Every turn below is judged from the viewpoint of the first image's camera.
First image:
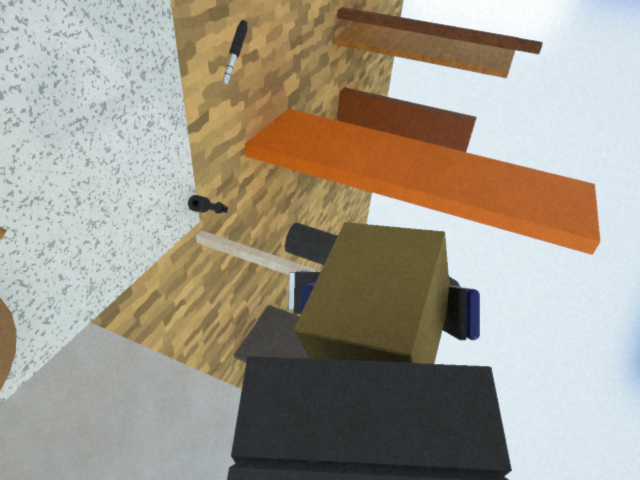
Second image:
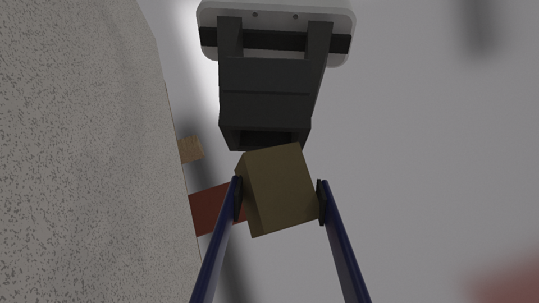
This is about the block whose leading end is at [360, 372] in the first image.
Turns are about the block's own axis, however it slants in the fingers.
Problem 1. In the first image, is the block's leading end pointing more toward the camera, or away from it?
toward
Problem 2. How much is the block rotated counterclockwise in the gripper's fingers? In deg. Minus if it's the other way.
15
